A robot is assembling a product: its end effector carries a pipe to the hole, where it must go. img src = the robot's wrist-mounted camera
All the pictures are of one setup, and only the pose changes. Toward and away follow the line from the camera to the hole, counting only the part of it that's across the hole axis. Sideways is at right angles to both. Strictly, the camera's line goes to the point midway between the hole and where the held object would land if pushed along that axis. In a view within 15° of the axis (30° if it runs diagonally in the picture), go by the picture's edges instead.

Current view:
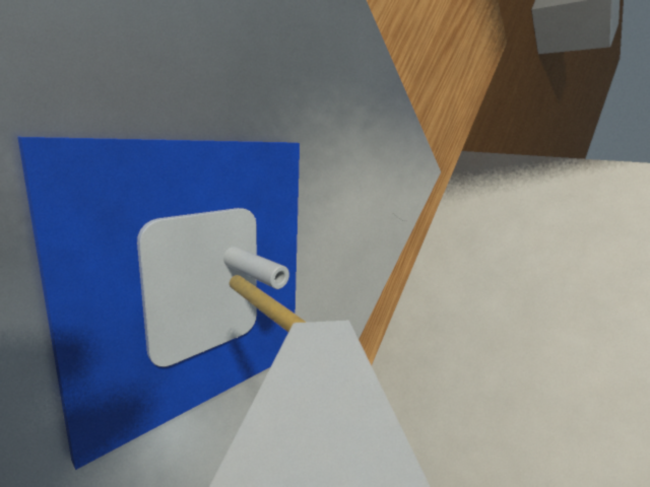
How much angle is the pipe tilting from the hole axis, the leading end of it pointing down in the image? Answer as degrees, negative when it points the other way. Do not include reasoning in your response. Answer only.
-5
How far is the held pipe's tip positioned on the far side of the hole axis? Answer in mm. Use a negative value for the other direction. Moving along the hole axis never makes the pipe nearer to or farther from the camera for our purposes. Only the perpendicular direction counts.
-30.6
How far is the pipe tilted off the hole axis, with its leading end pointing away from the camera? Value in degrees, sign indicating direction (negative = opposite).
5
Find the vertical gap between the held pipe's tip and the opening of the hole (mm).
6.9

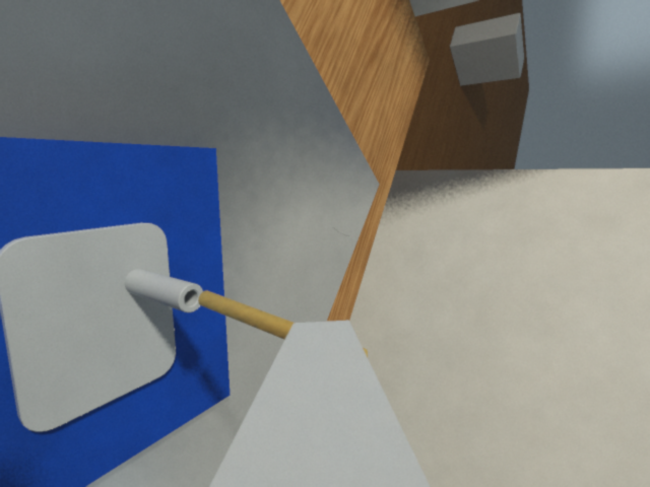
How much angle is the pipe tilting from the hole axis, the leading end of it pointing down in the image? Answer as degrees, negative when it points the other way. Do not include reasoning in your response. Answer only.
-3
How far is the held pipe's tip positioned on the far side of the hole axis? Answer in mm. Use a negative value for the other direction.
-1.1
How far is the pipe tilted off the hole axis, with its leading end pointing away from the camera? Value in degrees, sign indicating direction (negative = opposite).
-3
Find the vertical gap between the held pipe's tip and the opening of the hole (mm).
9.0

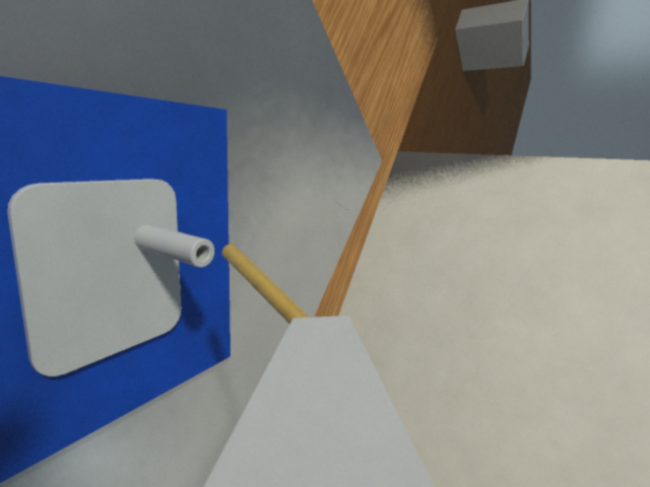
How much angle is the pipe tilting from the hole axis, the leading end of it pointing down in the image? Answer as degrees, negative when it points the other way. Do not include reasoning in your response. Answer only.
-21
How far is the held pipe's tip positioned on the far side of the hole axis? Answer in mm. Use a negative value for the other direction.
1.7
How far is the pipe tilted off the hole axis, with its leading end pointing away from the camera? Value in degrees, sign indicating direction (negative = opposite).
3
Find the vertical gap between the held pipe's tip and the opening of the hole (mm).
12.4

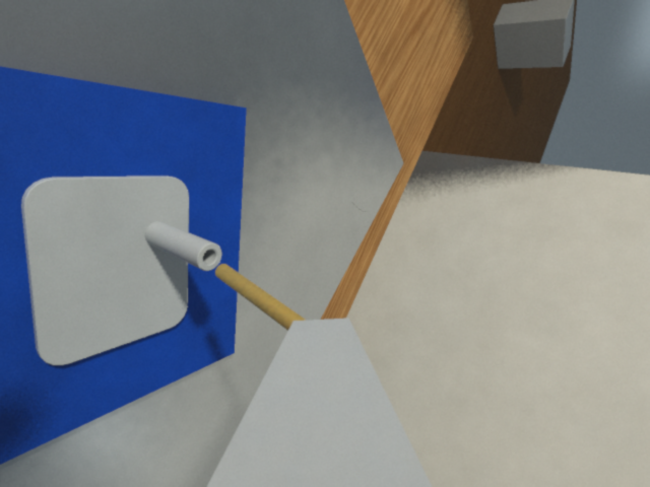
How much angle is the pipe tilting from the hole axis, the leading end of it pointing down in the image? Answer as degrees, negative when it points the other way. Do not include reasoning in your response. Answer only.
-7
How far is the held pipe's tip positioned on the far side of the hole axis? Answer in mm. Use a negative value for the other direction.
2.6
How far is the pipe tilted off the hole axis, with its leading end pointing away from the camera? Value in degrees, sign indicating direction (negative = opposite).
1
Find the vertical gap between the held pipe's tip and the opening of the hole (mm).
7.2

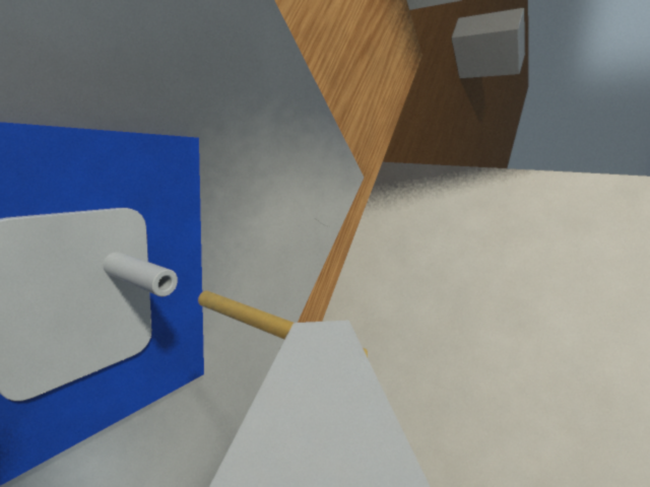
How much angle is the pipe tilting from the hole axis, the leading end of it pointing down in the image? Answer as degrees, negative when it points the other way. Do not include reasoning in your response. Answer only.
0
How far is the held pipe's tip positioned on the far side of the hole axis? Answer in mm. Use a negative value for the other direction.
0.0
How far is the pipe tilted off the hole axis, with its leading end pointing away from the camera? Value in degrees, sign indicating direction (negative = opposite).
0
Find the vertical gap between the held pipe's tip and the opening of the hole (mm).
26.8

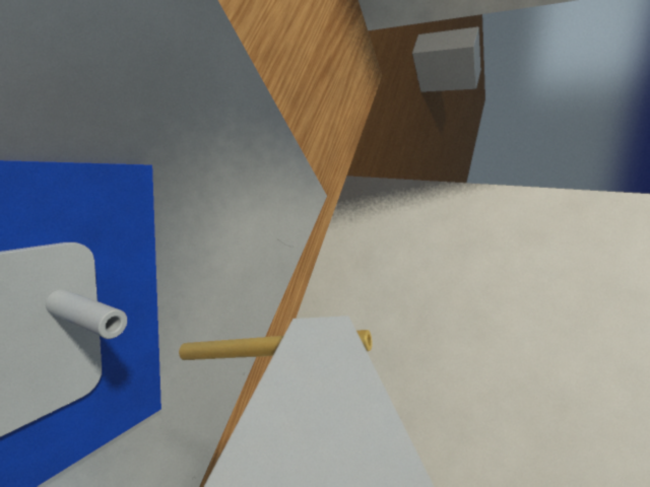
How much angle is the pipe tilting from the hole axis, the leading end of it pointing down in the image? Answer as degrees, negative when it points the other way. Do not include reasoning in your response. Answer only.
18
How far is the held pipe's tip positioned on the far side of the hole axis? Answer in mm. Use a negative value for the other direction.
3.4
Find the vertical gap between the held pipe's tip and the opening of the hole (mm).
39.8

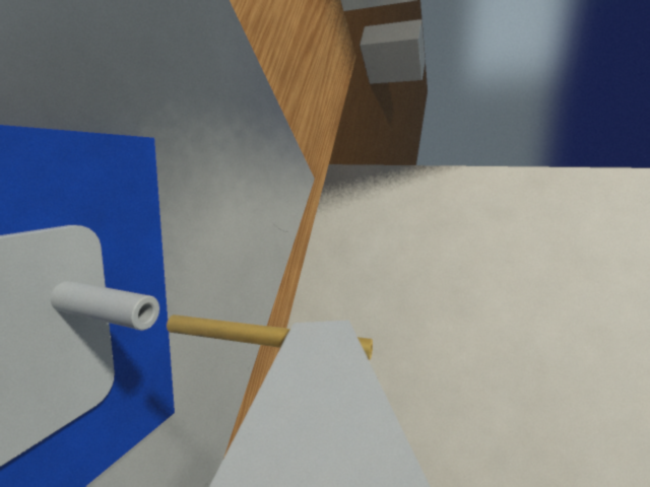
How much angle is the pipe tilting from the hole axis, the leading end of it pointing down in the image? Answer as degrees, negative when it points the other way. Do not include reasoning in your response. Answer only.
4
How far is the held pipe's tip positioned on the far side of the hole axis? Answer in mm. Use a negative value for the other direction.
5.1
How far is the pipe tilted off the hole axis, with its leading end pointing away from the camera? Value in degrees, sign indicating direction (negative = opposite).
-4
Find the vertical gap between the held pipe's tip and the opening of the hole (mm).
8.2
